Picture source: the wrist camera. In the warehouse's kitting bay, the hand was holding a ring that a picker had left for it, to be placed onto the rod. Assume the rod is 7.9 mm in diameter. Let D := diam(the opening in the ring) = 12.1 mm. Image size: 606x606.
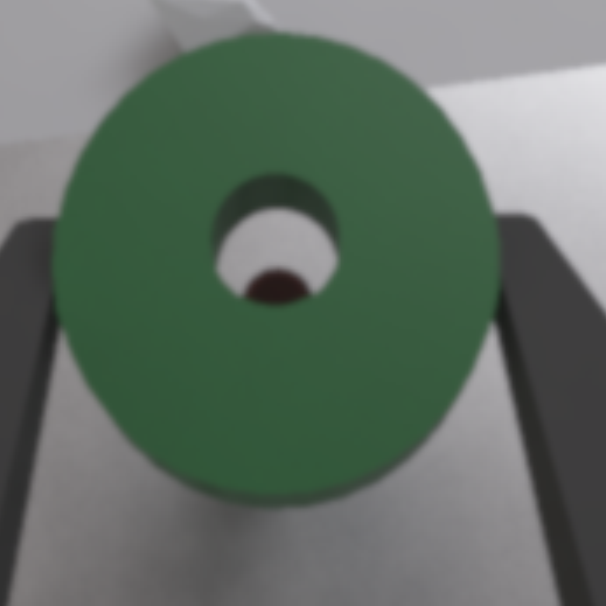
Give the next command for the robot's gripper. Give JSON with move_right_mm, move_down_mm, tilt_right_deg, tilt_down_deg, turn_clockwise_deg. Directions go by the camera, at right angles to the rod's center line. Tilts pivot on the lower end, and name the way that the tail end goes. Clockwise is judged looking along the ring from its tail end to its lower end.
{"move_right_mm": -0.2, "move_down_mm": 1.3, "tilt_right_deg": 0, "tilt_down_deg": 0, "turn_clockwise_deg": 0}
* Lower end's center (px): (277, 271)
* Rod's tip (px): (277, 303)
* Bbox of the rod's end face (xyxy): [250, 274, 304, 332]
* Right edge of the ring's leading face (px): (483, 269)
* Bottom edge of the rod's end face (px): (277, 332)
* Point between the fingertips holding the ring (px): (276, 234)

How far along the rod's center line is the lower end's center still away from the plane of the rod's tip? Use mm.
Hard to tell from nearly end-on: about 0 to 11 mm. A side view would settle it.
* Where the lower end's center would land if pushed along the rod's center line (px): (279, 290)
